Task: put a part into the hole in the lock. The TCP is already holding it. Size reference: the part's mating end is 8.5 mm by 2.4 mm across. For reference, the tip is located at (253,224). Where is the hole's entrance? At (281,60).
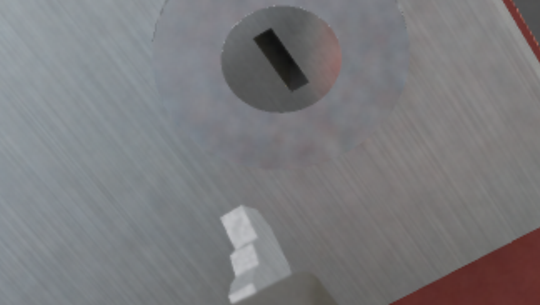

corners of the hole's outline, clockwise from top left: (252,38), (271,27), (309,82), (291,92)
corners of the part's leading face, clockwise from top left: (235,221), (256,209), (271,228), (250,239)
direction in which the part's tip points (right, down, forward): [-0.09, -0.39, 0.92]
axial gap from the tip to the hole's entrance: 31.7 mm
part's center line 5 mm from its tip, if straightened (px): (254,256)
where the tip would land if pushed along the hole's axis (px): (249,70)
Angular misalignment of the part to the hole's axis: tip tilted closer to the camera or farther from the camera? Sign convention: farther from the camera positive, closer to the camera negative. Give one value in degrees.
+2
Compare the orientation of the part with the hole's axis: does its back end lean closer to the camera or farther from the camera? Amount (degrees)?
2 degrees closer
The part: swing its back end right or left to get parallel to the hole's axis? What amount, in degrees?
3 degrees left
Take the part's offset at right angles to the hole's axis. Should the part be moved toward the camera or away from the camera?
toward the camera
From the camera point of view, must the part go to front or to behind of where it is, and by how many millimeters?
To front, 1.1 mm
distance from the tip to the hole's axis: 4.0 mm
